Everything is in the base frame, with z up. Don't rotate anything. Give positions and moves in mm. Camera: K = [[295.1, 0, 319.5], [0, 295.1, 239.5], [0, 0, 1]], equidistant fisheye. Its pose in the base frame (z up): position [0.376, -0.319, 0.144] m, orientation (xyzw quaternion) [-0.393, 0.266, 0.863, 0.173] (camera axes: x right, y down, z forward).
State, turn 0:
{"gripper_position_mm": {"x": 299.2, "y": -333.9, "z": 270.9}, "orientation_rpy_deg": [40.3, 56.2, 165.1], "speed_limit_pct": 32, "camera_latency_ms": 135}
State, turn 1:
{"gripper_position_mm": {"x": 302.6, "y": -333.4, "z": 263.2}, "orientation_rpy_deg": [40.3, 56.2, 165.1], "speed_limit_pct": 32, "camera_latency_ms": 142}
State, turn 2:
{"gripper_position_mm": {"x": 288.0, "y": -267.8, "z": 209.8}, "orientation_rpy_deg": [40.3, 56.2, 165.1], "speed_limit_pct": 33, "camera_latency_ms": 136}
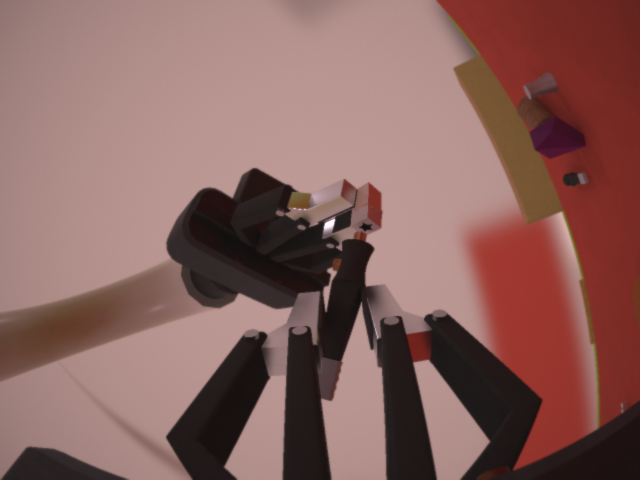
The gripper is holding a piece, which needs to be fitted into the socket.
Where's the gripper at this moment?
{"x": 288.0, "y": -267.8, "z": 209.8}

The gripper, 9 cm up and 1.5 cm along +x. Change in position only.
{"x": 15.0, "y": 0.0, "z": 90.0}

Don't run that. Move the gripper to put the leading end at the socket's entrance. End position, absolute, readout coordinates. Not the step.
{"x": 284.4, "y": -262.1, "z": 209.4}

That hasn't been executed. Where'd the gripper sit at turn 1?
{"x": 302.6, "y": -333.4, "z": 263.2}
